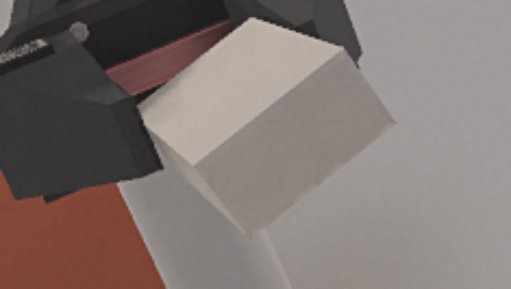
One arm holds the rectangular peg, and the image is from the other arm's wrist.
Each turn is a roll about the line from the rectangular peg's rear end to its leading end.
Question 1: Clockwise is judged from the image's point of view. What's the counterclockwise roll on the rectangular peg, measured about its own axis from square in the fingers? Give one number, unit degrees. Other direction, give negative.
15
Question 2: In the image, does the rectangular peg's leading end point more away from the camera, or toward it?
Toward
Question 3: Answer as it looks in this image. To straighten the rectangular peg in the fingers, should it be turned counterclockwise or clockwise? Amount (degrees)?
15° clockwise
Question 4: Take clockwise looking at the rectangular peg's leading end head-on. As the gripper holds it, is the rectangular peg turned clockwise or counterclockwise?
Counterclockwise
